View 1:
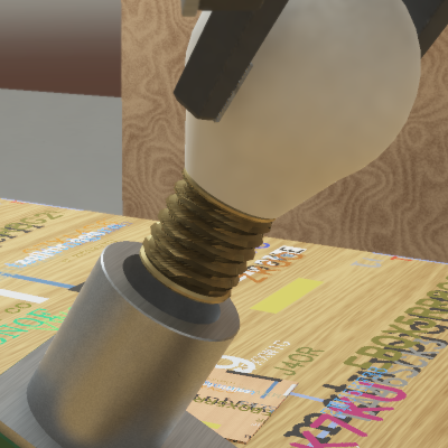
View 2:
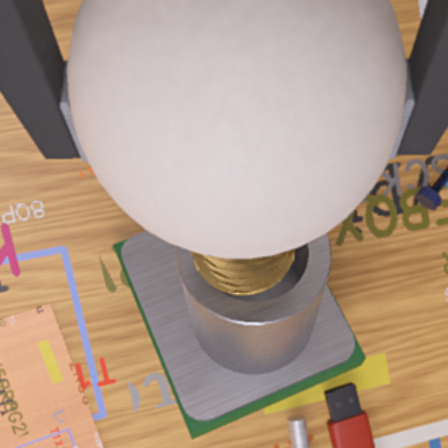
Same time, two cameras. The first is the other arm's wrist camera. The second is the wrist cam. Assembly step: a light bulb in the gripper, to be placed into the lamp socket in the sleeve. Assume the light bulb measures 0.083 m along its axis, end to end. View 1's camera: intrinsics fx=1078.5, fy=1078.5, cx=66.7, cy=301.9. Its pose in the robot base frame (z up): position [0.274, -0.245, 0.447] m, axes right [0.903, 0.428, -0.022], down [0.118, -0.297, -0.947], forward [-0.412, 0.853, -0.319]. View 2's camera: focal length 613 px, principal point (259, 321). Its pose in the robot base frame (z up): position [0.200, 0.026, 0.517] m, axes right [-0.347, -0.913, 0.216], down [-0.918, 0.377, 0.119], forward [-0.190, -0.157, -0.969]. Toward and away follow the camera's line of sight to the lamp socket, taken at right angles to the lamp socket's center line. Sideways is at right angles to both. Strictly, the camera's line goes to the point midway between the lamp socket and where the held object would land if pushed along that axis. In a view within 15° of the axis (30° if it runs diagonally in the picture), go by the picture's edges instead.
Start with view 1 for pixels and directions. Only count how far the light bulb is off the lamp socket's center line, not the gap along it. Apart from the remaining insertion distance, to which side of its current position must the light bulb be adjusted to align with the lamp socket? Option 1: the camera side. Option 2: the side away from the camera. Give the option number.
1
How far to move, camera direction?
2.9 mm toward the camera.
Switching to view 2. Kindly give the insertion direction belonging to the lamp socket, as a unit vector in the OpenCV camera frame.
[-0.02, 0.35, 0.94]
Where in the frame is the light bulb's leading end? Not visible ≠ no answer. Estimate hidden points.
(243, 249)
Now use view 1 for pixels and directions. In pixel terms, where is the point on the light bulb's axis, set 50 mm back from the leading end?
(283, 99)
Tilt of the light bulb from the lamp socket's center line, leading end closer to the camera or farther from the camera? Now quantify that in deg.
closer, 1°
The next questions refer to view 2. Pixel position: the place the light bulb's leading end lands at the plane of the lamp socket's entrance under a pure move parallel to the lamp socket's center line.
(243, 255)
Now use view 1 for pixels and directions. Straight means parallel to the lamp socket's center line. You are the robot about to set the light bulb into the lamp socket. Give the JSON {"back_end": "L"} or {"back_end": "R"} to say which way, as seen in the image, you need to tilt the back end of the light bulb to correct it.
{"back_end": "R"}
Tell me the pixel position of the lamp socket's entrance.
(172, 288)
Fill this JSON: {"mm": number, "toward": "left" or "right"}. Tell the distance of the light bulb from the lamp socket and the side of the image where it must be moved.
{"mm": 0.6, "toward": "left"}
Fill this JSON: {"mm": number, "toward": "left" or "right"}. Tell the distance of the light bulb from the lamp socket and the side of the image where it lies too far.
{"mm": 0.6, "toward": "right"}
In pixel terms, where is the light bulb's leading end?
(183, 274)
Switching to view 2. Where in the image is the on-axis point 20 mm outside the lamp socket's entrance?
(255, 210)
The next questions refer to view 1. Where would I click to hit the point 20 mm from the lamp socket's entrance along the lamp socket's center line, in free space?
(211, 223)
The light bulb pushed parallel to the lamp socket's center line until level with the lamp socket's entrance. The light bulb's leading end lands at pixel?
(176, 285)
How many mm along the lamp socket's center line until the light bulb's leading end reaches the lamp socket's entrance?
3.4 mm
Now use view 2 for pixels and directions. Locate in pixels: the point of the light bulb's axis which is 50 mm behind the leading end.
(239, 122)
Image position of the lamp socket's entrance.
(254, 251)
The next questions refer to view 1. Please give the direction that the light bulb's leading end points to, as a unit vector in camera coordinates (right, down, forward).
[-0.41, 0.79, 0.46]
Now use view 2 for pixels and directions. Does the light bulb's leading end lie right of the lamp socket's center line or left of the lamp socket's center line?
left
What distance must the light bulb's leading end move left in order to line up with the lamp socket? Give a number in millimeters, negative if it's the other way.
-2.8
